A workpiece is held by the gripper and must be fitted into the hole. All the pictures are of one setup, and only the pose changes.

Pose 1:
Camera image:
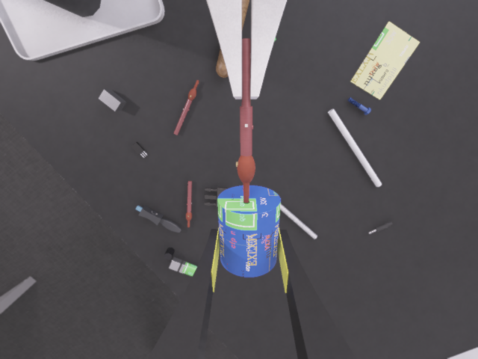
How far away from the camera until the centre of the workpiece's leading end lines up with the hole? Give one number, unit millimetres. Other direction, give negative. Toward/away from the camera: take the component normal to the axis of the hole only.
-0.1
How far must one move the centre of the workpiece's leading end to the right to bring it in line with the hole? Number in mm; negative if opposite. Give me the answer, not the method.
0.1
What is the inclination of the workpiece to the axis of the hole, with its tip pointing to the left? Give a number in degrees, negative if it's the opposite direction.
0
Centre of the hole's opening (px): (246,202)
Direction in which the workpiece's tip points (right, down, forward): [0.01, 0.92, 0.38]

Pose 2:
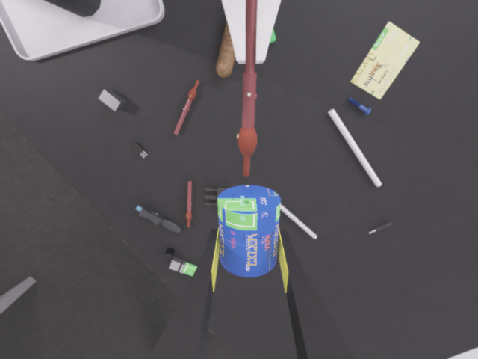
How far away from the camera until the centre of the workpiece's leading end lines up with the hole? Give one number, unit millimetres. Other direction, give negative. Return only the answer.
-2.6
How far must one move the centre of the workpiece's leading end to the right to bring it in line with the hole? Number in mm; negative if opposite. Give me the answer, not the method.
0.1
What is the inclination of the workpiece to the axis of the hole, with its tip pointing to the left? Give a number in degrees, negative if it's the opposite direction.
1
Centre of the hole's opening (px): (246,202)
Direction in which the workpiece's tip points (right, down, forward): [-0.01, 0.86, 0.52]

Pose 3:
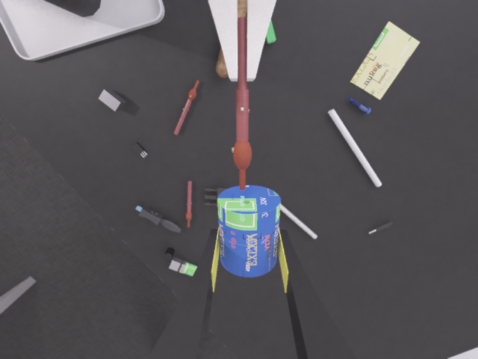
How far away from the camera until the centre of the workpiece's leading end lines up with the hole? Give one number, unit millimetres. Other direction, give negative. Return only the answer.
0.0
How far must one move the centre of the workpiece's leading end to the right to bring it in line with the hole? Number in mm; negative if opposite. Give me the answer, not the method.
2.5
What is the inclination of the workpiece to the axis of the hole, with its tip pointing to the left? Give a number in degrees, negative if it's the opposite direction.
0
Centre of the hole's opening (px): (246,202)
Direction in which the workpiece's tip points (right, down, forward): [0.01, 0.92, 0.38]
